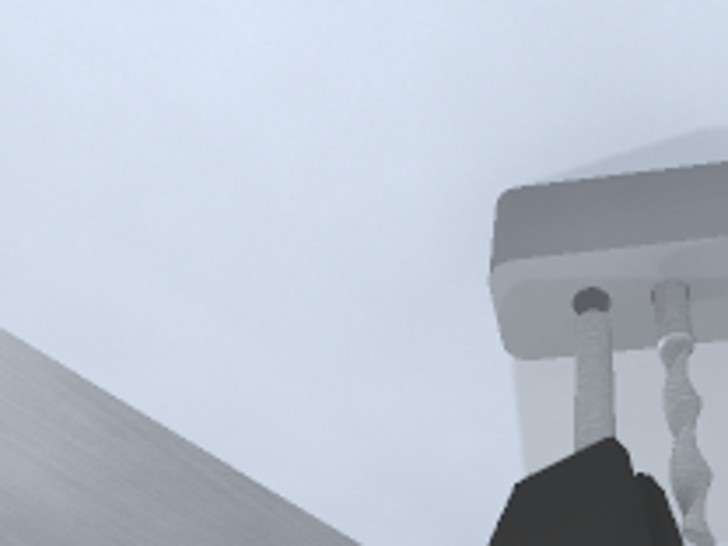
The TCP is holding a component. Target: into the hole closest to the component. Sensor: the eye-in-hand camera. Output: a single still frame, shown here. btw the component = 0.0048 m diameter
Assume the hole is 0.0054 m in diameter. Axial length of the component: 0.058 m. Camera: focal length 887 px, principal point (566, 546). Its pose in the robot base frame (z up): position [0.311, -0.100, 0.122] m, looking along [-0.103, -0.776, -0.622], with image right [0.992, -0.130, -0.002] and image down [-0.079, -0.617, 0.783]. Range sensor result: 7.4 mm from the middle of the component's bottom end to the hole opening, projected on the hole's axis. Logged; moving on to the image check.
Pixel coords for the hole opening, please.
(591, 303)

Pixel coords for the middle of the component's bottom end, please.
(593, 323)

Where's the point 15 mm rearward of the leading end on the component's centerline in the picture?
(594, 397)

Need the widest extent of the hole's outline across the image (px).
39

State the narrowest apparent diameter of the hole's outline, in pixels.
32

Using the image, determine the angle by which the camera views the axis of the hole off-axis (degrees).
36

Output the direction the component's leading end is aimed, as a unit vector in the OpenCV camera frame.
[0.01, -0.77, 0.64]

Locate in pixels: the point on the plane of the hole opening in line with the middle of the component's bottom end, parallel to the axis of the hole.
(592, 289)

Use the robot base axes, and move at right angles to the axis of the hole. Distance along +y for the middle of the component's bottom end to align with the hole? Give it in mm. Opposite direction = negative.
-2

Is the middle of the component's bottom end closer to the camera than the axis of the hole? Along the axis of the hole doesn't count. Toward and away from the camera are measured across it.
yes

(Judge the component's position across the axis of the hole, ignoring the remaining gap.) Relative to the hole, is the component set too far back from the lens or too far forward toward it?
Too far forward toward the lens, 2 mm.

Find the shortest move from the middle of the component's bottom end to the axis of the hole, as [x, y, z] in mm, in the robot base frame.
[-0.4, -2.3, 0.0]

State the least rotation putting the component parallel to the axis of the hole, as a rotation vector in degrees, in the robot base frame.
[1, 0, 0]

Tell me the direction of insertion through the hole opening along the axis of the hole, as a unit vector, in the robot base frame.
[0.00, 0.00, -1.00]

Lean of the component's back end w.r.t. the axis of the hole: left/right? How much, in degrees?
0°

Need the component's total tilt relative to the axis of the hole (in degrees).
1
